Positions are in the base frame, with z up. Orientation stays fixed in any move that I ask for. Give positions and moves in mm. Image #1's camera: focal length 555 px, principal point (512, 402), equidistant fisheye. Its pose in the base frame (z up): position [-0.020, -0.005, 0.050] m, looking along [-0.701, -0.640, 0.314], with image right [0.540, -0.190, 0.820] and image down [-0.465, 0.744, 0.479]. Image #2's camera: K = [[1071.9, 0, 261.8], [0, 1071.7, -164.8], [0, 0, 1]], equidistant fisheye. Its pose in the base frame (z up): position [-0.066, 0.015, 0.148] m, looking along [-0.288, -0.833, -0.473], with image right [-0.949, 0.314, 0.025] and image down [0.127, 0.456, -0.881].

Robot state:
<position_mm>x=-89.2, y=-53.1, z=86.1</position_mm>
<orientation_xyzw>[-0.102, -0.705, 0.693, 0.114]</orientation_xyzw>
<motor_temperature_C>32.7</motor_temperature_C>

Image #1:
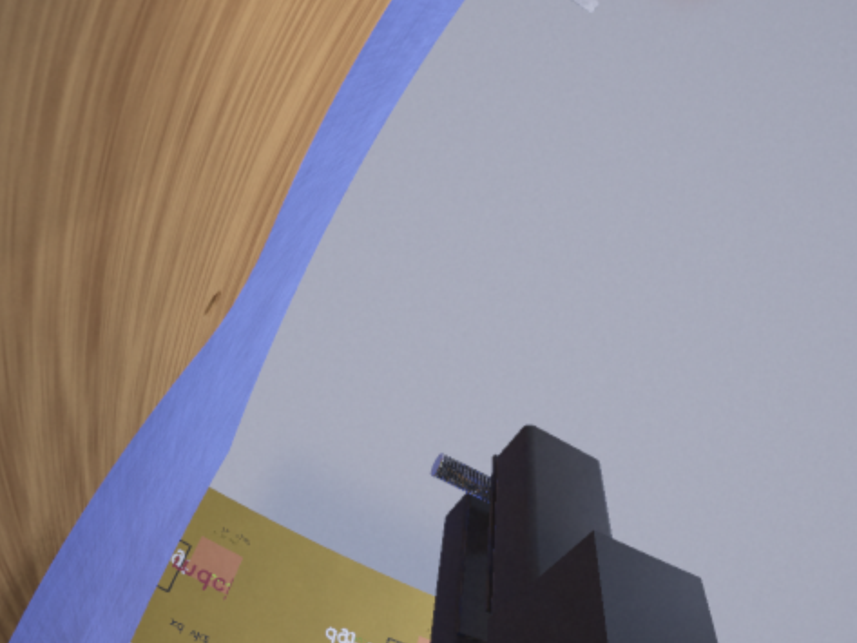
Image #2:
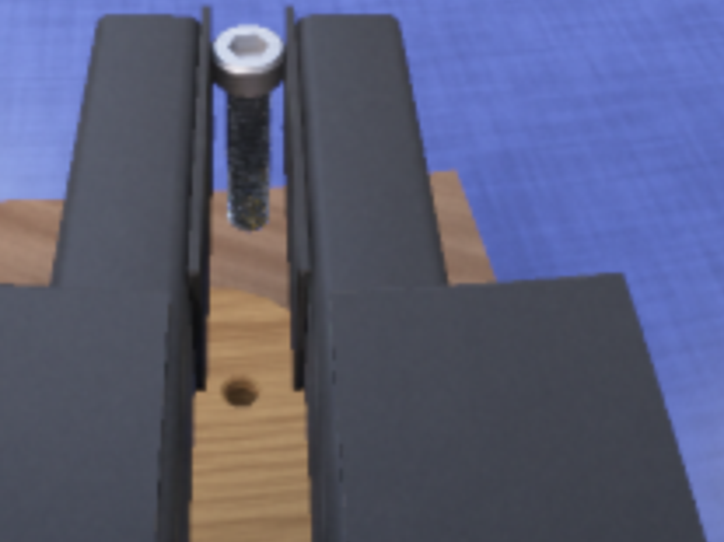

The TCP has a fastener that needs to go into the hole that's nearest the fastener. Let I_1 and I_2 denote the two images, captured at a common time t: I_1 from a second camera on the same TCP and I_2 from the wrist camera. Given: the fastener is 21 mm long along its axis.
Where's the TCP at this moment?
x=-89.2, y=-53.1, z=86.1
